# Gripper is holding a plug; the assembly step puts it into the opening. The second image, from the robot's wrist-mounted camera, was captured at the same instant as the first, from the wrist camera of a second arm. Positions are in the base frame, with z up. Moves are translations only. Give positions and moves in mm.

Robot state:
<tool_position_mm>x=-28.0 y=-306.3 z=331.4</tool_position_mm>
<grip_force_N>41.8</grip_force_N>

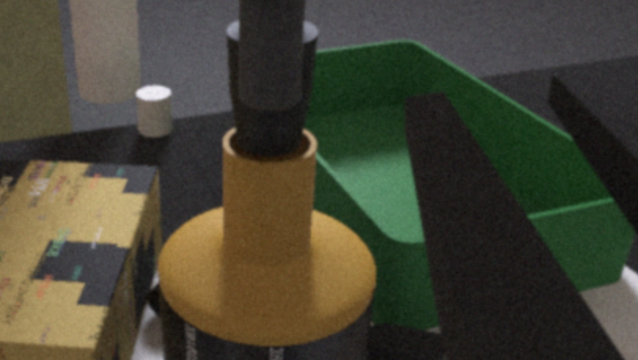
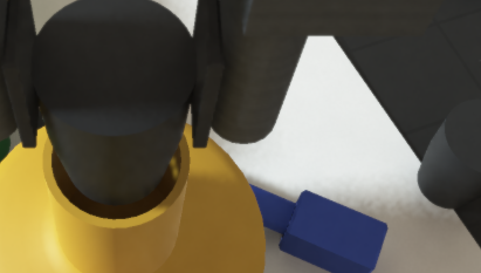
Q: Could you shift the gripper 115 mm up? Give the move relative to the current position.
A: x=0.0 y=0.0 z=115.0

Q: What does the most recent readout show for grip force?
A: 41.8 N
